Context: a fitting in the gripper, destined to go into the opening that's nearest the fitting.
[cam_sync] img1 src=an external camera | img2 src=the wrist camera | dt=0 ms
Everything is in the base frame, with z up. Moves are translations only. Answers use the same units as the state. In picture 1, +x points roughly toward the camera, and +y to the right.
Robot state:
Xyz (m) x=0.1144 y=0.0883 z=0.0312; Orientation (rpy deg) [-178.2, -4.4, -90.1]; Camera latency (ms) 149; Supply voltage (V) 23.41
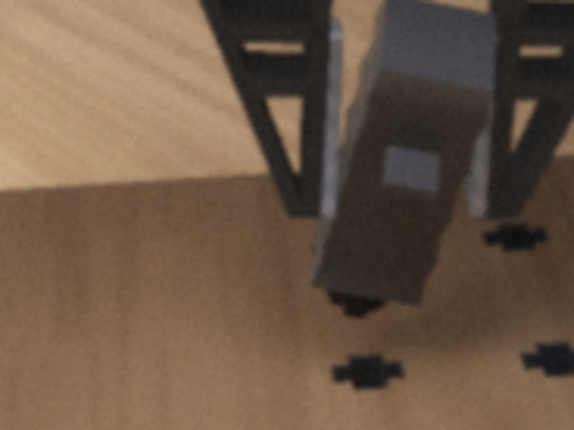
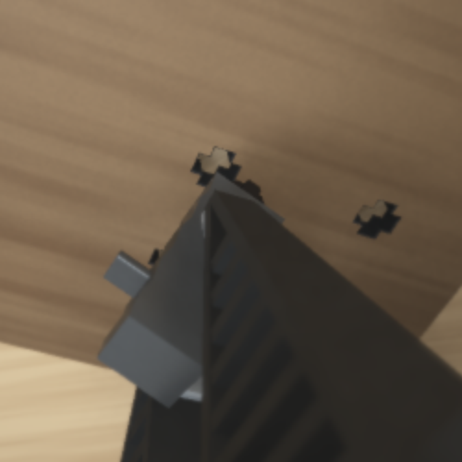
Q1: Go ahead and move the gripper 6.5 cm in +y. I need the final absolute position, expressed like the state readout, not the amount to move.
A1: x=0.1144 y=0.1533 z=0.0312

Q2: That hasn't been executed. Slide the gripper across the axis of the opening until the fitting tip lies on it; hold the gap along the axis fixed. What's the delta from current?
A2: x=0.0037 y=0.0008 z=0.0000
